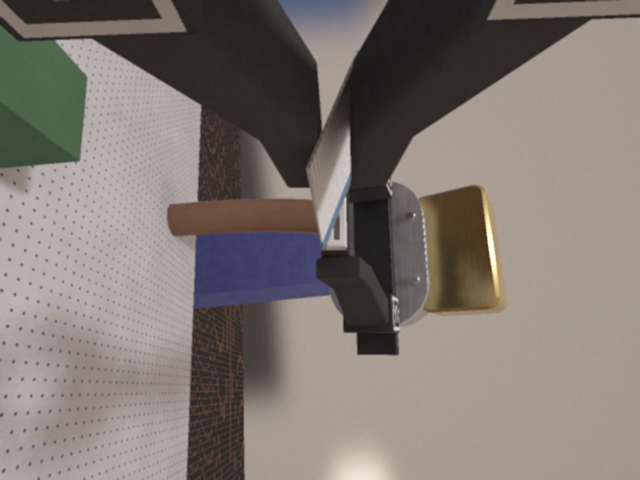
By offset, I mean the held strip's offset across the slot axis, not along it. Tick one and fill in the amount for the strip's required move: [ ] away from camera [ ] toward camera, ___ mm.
Away from camera, 6.3 mm

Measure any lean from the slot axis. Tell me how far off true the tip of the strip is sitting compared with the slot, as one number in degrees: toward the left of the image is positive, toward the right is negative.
-3°

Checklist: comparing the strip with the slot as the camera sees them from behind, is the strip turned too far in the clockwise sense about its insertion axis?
Yes

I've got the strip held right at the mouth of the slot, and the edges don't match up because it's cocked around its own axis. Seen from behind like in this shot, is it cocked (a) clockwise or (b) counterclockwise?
a

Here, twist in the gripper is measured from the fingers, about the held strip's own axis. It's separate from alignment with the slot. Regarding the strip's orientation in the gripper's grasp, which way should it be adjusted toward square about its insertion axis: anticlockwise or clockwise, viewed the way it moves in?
Anticlockwise

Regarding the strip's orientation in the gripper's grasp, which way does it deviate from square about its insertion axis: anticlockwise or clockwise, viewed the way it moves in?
Clockwise
